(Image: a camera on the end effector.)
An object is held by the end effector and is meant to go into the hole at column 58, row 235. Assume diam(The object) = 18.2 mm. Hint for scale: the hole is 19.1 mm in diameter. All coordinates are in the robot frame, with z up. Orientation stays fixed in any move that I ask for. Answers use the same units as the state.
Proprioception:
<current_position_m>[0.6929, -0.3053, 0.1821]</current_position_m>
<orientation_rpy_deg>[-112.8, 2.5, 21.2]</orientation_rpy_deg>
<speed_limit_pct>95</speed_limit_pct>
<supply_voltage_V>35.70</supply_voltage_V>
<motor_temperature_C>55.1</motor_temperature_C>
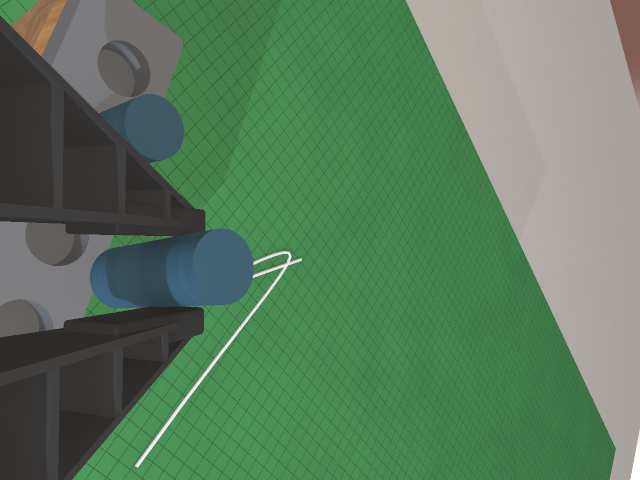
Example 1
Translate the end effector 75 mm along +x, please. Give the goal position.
[0.7679, -0.3053, 0.1821]
